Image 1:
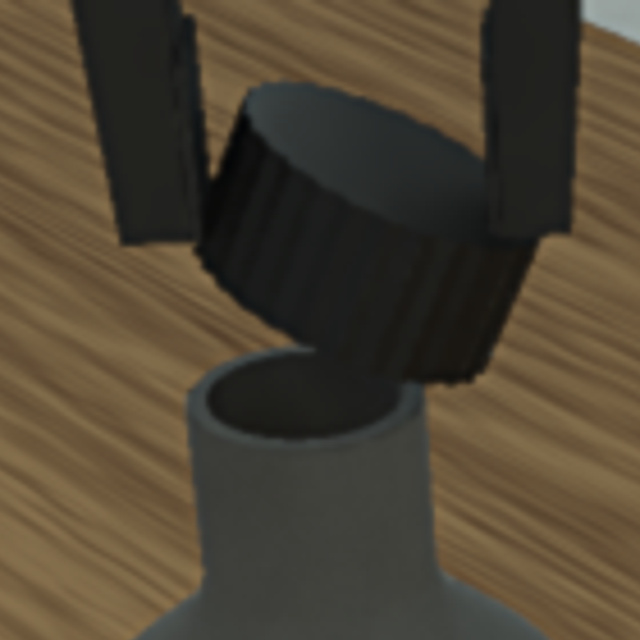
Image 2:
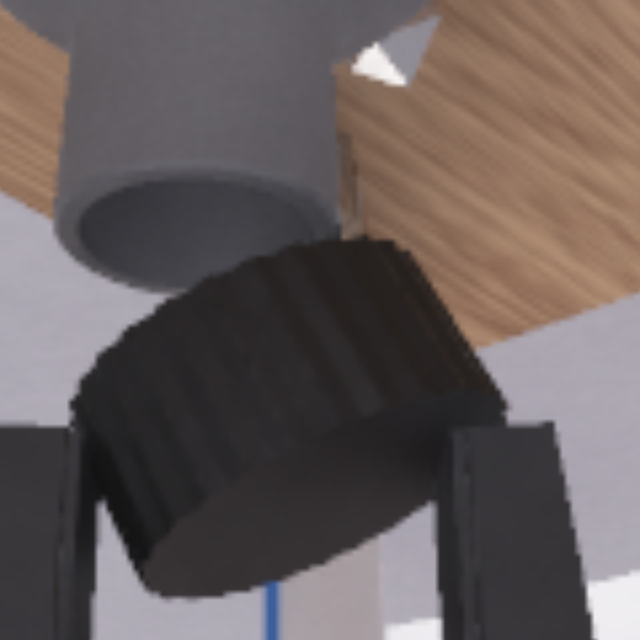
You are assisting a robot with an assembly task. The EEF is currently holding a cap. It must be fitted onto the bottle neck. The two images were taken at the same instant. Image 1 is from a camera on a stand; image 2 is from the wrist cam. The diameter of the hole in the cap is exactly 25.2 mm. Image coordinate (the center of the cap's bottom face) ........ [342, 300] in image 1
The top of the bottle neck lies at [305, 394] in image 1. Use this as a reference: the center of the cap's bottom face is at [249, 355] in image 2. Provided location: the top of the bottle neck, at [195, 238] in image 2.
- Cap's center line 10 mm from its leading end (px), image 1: [379, 205]
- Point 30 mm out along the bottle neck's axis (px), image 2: [185, 591]
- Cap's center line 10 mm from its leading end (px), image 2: [305, 458]
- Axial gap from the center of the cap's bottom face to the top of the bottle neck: 10.1 mm
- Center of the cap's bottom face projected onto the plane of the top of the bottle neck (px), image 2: [250, 245]
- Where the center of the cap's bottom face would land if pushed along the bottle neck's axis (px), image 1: [349, 399]
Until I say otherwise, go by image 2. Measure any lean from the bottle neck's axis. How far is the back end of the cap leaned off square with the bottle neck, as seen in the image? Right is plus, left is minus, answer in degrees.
24.9°
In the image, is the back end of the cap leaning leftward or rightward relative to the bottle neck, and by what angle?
Rightward, 24.9°
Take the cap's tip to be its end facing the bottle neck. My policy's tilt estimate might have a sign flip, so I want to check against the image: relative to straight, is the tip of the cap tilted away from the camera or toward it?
The tip is tilted away from the camera.
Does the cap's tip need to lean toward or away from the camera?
It needs to lean toward the camera.
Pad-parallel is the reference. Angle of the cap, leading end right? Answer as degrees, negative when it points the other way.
-25.1
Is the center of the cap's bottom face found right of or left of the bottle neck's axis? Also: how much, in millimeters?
4.5 mm right
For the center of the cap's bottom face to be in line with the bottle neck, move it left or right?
Left
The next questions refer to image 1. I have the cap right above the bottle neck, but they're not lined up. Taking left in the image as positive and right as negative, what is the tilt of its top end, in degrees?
-25.3°
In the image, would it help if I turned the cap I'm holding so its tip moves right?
Yes
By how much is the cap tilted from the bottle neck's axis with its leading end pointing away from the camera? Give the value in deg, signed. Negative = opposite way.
-1.2
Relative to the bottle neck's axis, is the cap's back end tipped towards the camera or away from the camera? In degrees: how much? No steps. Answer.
1.2 degrees away
